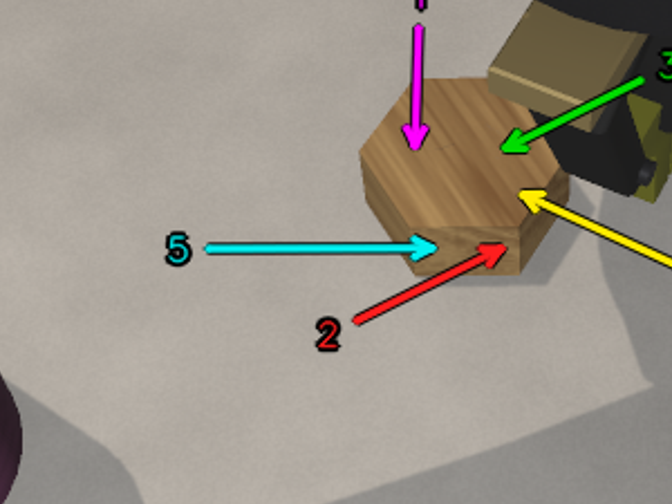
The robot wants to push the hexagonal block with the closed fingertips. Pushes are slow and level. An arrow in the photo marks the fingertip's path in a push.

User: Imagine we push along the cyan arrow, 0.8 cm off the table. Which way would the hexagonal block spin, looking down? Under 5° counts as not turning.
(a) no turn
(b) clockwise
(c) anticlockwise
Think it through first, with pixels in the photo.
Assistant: The push goes from (208, 248) to (431, 248).
In the photo, it goes mostly right.
The center of mass is at (466, 175).
The push's line passes below the center of mass.
Pushing right, below the center of mass, turns it counterclockwise.
Answer: c
